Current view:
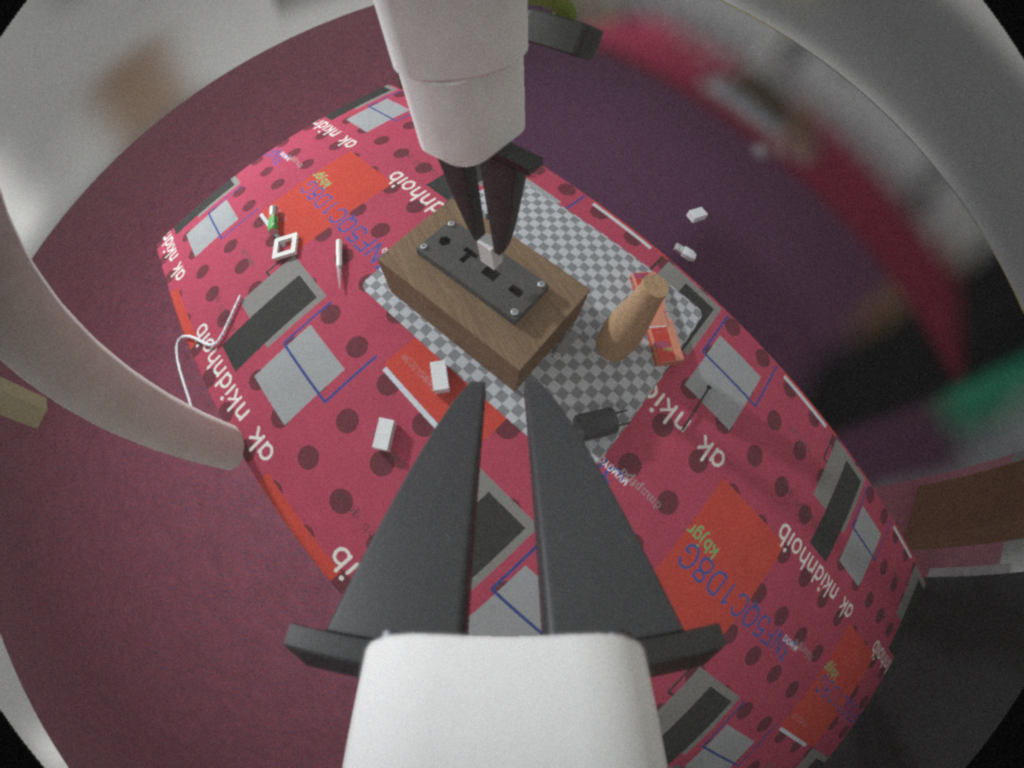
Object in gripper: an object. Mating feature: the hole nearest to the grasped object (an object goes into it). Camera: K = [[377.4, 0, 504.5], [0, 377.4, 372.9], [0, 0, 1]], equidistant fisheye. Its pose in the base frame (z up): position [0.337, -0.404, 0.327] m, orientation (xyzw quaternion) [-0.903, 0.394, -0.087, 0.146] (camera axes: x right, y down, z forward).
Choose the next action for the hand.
Swing the object's upper end 5.3° right and 4.0° away from the camera, pivoting on its tip. Move the object 0.7 mm left and 2.6 mm away from the camera. Then guide it straight in.

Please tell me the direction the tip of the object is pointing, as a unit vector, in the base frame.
[0.11, -0.02, -0.99]

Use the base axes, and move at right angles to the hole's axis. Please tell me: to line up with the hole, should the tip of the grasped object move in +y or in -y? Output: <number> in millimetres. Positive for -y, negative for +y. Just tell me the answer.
-2.3

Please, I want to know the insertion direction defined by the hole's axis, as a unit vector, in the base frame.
[0.00, 0.00, -1.00]

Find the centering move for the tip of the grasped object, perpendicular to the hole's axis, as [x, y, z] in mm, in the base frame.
[1.4, 2.3, 0.0]
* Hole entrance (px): (490, 272)
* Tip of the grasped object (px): (491, 261)
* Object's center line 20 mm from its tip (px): (489, 248)
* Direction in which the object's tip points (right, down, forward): [0.05, 0.27, 0.96]
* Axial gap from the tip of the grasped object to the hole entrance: 21.4 mm
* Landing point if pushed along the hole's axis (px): (491, 275)
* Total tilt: 6.7°
